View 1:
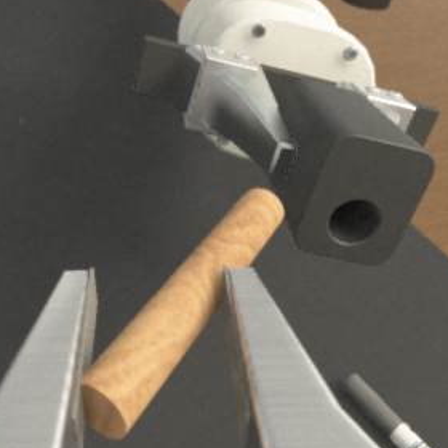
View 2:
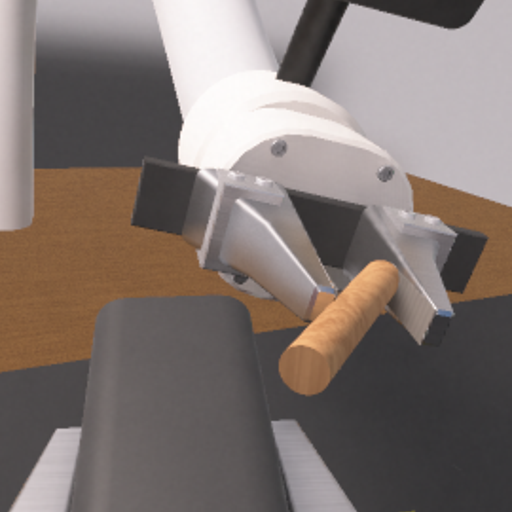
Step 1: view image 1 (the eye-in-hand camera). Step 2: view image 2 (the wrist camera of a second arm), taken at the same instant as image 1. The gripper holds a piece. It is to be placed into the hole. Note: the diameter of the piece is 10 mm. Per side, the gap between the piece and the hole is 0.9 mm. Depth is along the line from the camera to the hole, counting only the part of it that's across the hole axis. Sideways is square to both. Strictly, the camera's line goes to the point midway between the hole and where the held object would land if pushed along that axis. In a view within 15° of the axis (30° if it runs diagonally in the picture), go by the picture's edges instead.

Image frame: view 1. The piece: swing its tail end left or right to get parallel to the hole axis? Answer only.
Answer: right
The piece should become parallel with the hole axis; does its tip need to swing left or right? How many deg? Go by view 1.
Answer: left, 31 degrees
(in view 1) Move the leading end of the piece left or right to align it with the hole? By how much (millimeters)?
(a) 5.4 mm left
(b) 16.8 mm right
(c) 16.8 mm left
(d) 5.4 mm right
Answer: b
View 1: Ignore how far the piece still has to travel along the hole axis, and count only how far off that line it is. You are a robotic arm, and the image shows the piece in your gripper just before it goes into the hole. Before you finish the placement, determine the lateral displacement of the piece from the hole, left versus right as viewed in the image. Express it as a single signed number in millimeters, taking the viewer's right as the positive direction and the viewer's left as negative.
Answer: -16.8 mm
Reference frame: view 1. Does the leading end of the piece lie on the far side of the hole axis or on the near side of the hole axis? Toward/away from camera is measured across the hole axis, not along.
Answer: near side
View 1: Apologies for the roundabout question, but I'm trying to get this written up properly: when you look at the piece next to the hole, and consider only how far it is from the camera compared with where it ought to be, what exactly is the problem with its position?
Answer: It's too close to the camera
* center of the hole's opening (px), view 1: (354, 222)
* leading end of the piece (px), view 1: (262, 208)
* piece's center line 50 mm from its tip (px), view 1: (136, 364)
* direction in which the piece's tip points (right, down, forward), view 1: [0.53, -0.42, 0.73]
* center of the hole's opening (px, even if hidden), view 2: (176, 392)
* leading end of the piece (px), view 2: (304, 370)
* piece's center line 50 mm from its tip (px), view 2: (371, 290)
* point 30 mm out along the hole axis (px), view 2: (173, 299)
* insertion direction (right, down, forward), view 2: [0.04, 0.59, -0.81]
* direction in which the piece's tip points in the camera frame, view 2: [-0.48, 0.34, -0.81]
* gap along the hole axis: 4.0 mm
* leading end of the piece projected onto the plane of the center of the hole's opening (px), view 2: (308, 385)
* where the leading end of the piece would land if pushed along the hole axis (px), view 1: (259, 199)
